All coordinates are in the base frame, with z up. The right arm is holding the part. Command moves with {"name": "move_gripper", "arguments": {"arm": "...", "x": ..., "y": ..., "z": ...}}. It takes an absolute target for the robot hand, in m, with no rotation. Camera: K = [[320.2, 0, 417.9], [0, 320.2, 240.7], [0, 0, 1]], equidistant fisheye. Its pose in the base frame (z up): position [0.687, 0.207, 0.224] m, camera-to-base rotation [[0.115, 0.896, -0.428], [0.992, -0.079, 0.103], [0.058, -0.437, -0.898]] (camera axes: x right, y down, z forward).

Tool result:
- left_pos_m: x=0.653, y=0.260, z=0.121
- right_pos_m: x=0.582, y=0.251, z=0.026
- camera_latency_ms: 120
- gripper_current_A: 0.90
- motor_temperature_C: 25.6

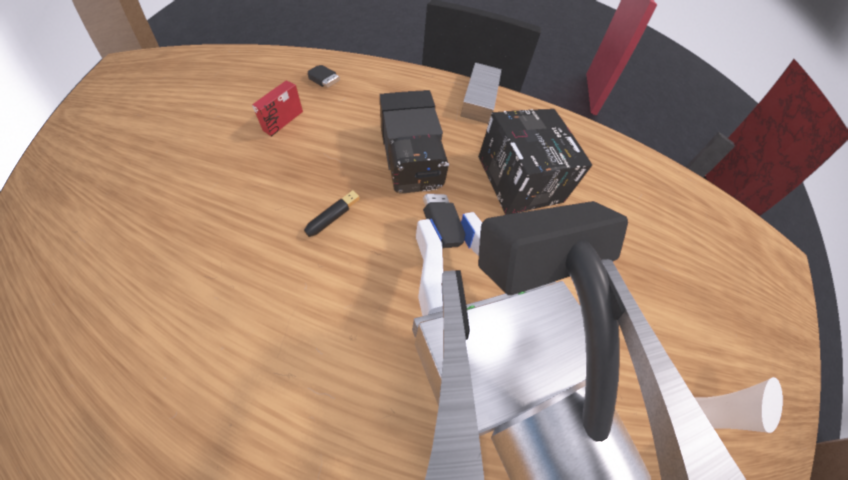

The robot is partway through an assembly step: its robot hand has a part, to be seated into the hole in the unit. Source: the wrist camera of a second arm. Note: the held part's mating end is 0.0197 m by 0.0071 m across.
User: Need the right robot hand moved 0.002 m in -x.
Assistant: {"name": "move_gripper", "arguments": {"arm": "right", "x": 0.580, "y": 0.251, "z": 0.026}}
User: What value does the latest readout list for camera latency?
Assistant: 120 ms
